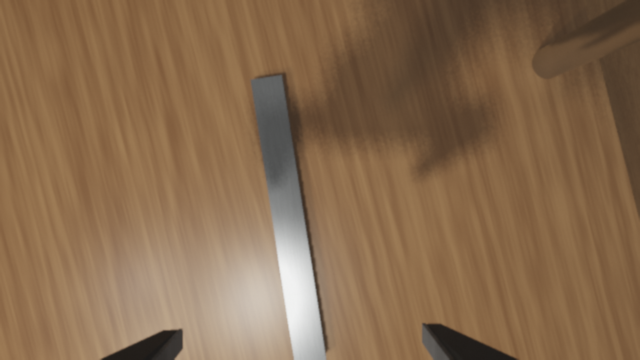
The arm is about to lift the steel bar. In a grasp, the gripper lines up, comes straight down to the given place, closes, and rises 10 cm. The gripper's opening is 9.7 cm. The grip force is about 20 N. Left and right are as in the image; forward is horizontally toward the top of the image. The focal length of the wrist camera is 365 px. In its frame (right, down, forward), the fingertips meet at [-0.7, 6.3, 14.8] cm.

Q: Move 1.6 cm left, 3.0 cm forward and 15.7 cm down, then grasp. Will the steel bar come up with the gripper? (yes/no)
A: yes

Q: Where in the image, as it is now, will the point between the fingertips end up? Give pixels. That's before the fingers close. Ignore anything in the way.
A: [289, 220]
